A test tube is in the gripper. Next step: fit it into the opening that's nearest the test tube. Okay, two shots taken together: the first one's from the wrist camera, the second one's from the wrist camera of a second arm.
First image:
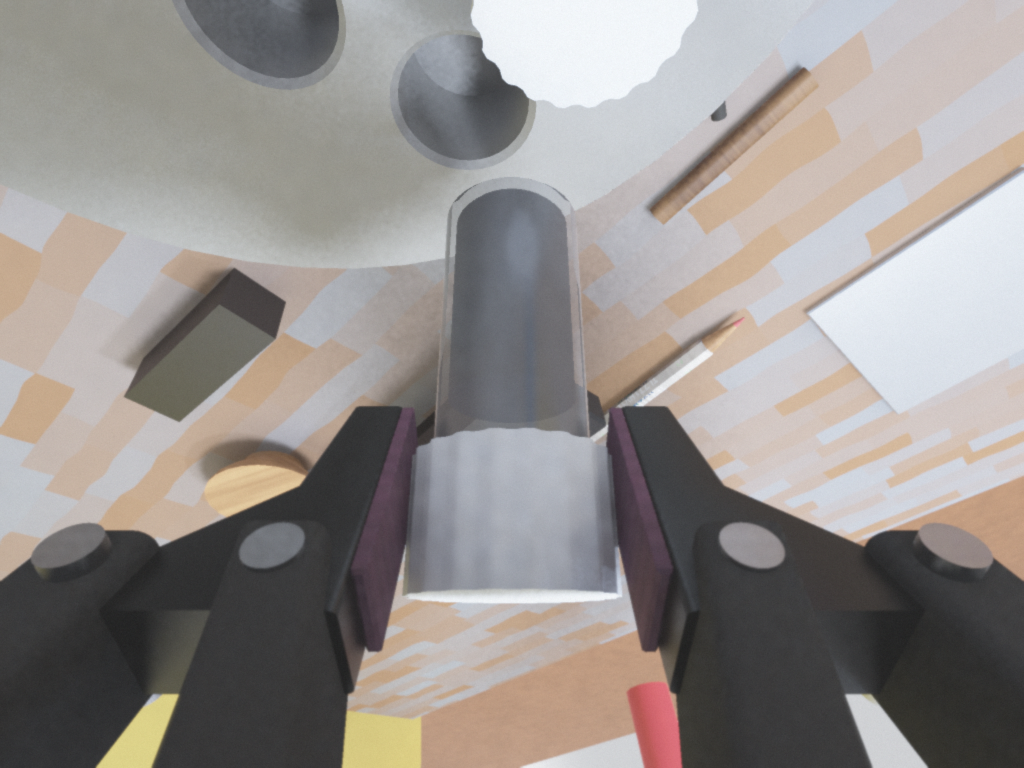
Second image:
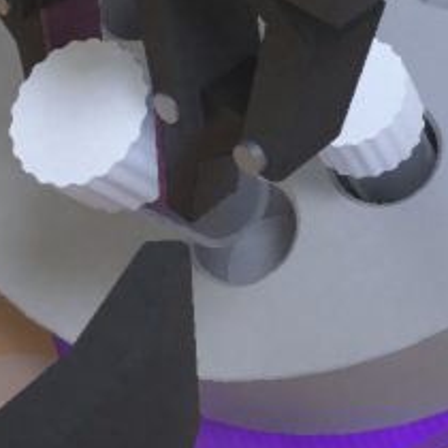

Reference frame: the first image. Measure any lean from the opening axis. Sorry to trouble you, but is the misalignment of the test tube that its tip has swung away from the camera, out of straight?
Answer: No
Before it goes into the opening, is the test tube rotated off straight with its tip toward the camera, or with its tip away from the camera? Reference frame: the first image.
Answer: It's rotated with its tip toward the camera.
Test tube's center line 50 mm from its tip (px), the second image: [80, 112]
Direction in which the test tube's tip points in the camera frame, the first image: [0.00, -0.91, 0.41]
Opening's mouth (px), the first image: [463, 107]
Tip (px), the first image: [511, 220]
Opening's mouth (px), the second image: [242, 228]
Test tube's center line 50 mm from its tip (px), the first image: [512, 590]
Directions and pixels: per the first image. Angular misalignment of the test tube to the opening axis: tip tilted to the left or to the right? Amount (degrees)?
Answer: Left, 0.6°
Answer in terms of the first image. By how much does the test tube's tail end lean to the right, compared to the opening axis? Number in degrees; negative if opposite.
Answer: 0.6
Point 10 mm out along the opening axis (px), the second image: [225, 210]
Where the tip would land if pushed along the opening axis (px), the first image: [511, 108]
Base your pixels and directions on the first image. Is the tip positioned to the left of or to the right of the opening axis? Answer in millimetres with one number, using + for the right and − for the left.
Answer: 8
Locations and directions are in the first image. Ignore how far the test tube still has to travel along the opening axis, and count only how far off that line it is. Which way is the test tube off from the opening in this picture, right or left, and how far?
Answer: Right, 8 mm
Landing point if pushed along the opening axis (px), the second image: [271, 249]
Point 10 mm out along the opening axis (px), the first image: [460, 144]
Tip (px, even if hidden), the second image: [224, 198]
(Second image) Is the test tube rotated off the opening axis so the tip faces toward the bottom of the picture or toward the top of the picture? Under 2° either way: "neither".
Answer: Up
